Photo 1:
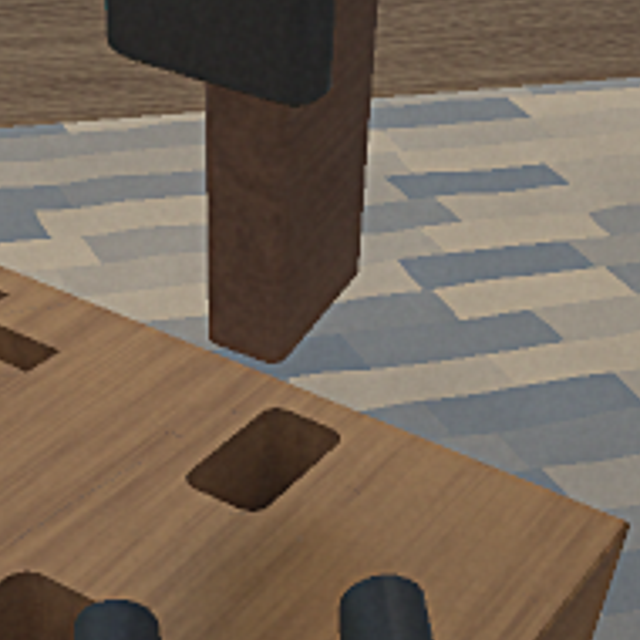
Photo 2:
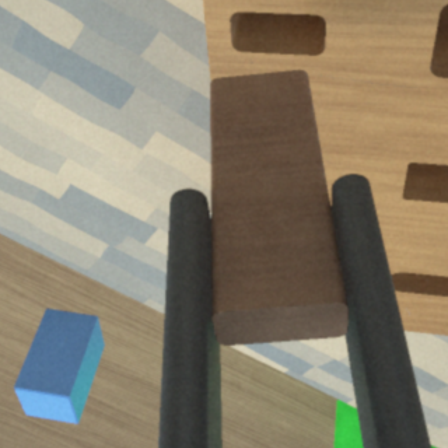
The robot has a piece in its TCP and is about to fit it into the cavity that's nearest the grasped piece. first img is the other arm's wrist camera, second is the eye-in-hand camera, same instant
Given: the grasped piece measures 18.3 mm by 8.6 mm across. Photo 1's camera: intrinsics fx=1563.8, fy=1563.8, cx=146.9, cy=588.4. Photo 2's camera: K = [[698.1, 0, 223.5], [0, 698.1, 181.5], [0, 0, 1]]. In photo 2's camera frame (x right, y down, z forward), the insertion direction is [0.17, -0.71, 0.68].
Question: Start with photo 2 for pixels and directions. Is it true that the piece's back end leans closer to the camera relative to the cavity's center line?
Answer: Yes
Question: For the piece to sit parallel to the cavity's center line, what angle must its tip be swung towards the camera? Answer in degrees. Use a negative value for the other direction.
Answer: 2
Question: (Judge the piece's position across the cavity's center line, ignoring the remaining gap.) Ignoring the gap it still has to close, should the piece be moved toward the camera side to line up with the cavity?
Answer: Yes
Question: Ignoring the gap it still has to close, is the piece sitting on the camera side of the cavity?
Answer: No
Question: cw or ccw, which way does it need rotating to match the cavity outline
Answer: cw
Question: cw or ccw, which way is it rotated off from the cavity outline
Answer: ccw
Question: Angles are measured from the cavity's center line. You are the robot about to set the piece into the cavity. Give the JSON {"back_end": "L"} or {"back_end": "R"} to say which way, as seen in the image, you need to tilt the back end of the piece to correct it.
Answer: {"back_end": "L"}
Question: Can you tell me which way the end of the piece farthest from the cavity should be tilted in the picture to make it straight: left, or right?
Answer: Left
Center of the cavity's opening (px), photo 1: (264, 457)
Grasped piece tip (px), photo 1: (284, 302)
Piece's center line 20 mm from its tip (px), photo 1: (290, 130)
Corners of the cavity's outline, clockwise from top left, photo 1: (176, 480), (272, 403), (348, 435), (256, 517)
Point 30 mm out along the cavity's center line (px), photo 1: (300, 200)
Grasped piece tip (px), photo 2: (259, 91)
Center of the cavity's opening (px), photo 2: (277, 34)
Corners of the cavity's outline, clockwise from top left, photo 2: (229, 11), (326, 15), (324, 56), (231, 51)
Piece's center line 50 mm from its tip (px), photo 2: (280, 317)
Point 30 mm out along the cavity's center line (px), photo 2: (257, 131)
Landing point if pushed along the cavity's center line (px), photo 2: (272, 36)
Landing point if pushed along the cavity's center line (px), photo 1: (264, 450)
